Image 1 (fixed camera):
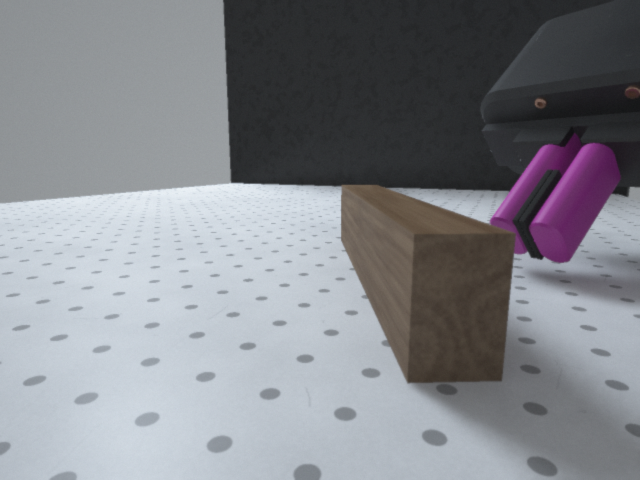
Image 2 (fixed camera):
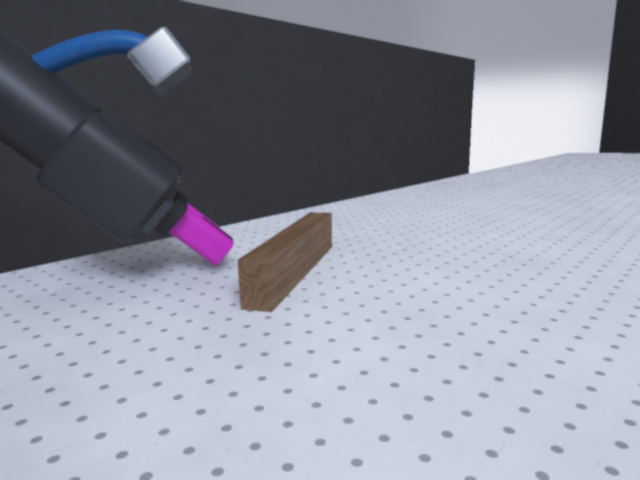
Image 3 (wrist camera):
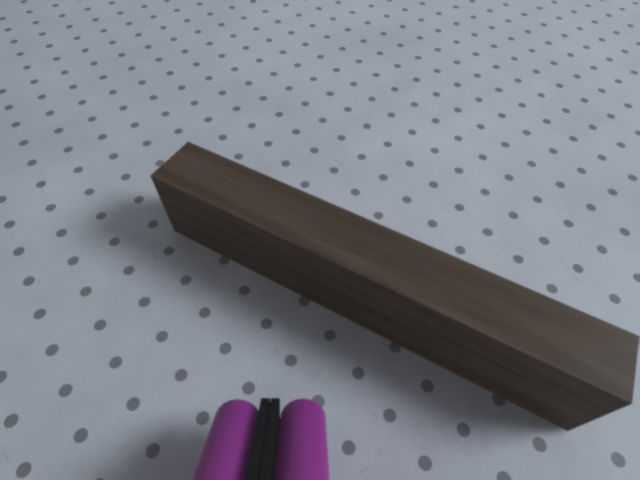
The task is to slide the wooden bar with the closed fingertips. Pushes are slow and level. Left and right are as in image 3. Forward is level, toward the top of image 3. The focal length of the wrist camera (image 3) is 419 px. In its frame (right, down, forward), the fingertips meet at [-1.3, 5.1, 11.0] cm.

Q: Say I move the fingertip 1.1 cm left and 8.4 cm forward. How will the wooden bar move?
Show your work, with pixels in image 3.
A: The push goes from [271, 435] to [255, 195].
In image 3, it goes mostly up.
The center of mass is at [360, 272].
The push's line passes left of the center of mass.
Pushing up, left of the center of mass, turns it clockwise.
Answer: It slides, and turns clockwise by about 20° (seen from above).
